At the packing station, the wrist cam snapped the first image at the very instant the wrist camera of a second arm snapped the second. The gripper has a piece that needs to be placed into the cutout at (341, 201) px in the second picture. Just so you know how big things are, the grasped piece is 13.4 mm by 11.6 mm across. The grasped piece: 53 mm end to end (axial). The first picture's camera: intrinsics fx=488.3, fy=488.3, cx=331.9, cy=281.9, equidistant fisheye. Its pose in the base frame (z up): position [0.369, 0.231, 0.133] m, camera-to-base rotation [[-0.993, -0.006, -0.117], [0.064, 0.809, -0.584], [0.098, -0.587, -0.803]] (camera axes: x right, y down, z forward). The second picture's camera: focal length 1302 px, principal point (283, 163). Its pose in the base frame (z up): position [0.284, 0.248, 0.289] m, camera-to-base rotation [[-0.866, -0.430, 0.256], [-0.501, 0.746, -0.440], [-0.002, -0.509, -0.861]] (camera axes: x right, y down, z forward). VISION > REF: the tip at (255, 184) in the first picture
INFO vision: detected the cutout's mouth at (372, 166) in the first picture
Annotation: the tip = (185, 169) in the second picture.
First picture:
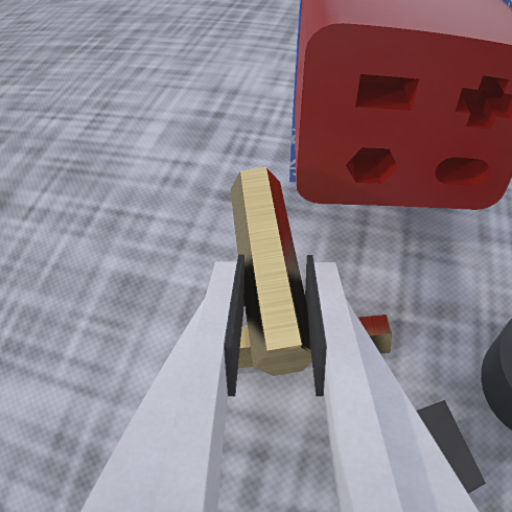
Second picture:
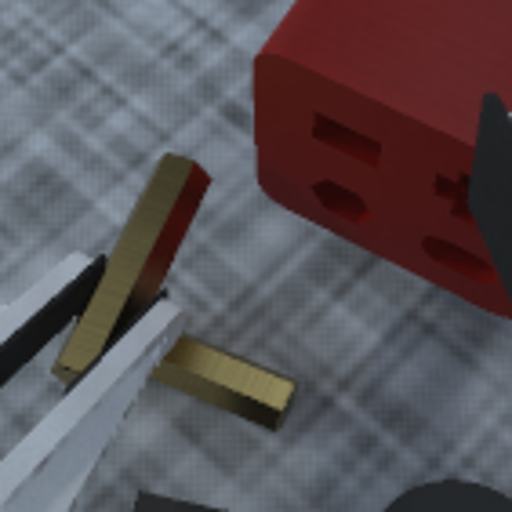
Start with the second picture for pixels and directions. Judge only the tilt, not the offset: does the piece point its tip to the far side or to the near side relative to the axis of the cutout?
far side

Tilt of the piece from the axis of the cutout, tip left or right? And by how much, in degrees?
left, 8°

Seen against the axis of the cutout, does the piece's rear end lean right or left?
right

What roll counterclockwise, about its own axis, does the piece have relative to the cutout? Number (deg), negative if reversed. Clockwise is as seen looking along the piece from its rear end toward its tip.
4
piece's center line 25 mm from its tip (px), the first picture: (267, 256)
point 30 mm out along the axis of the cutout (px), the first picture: (386, 244)
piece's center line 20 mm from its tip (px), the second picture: (147, 245)
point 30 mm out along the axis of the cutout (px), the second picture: (271, 312)
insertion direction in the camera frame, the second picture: [0.50, -0.75, 0.44]
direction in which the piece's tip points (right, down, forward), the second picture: [0.36, -0.80, 0.48]
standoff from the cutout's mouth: 1.07 cm
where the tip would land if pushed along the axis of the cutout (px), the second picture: (210, 133)
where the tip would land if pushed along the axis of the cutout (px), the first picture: (256, 158)

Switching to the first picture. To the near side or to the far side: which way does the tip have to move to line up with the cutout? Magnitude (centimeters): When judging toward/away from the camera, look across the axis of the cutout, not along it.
far side, 0.55 cm
